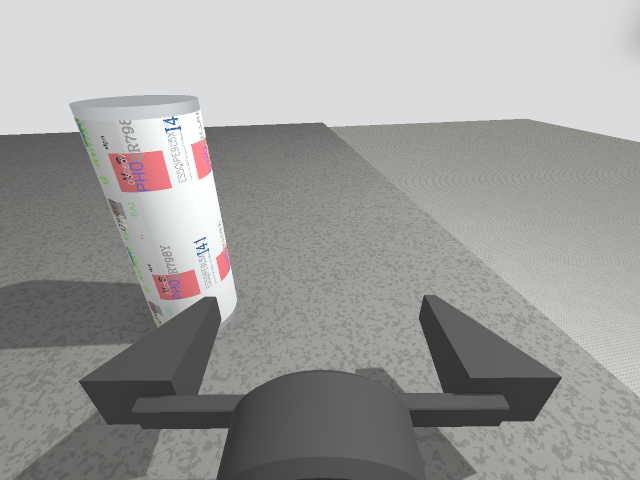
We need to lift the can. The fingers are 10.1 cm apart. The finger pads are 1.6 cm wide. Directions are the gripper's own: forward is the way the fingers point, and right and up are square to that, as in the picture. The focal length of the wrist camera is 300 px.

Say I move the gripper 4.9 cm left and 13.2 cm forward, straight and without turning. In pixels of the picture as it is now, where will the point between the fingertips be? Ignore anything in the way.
(263, 201)

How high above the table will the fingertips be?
4.4 cm

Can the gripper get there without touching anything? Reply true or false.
false
